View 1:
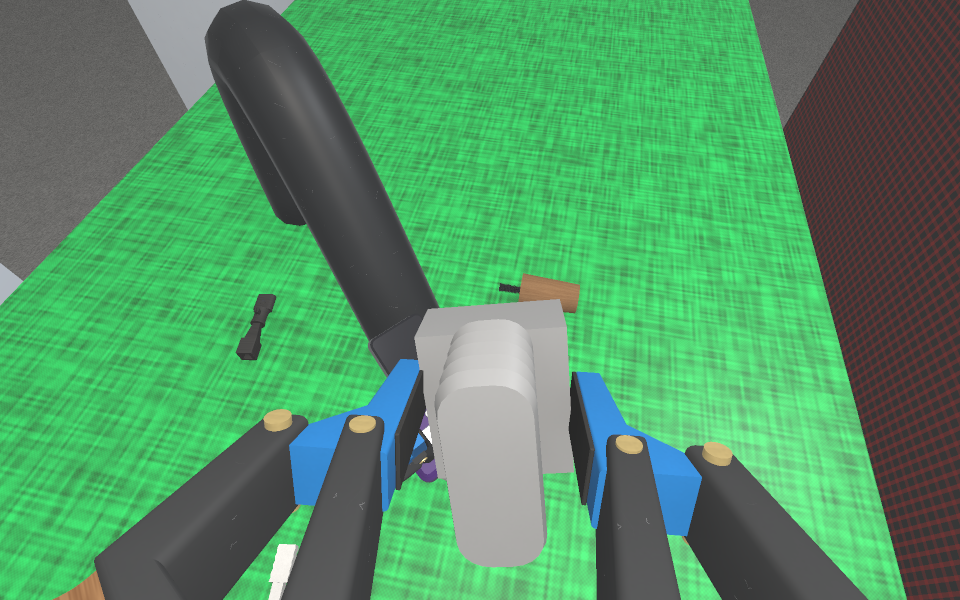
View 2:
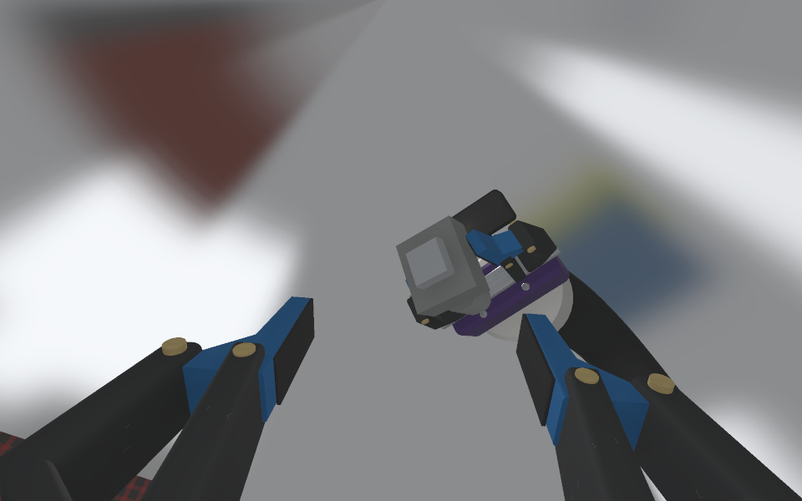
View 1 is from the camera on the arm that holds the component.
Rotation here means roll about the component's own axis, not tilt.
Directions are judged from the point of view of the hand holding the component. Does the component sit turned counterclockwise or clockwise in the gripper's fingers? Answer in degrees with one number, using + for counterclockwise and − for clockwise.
9
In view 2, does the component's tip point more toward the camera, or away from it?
toward
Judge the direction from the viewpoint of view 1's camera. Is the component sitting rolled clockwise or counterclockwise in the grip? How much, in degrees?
counterclockwise, 9°
